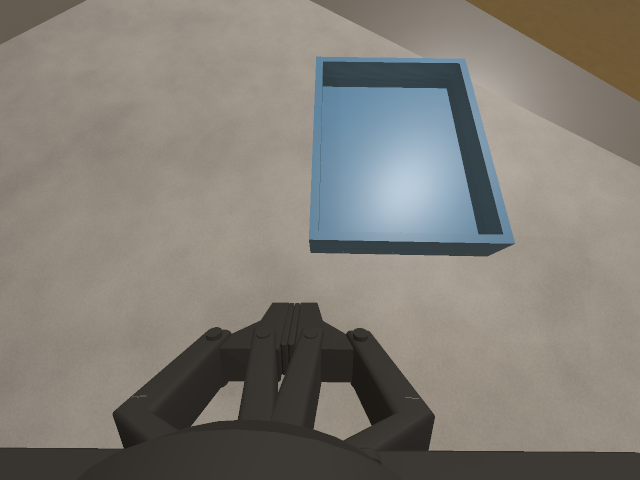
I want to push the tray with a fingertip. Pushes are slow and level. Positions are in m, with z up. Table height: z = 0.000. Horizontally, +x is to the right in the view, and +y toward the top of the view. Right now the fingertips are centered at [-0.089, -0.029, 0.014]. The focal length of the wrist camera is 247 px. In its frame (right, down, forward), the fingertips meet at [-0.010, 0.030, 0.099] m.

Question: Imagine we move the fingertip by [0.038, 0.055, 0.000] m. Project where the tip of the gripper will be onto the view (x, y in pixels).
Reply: [378, 194]

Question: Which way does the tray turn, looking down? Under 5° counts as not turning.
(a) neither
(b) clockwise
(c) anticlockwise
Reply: a

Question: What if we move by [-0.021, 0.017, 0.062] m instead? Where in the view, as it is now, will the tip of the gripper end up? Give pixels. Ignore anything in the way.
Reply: [155, 199]
